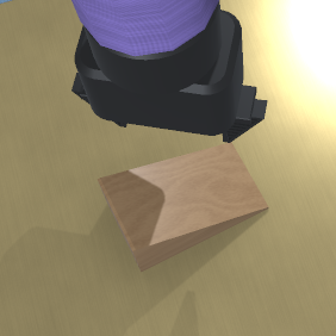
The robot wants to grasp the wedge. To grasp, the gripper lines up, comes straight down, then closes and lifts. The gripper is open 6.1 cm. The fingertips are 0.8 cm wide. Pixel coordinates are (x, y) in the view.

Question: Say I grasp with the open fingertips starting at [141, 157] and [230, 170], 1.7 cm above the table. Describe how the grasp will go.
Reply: It slips out of the fingers as they lift.
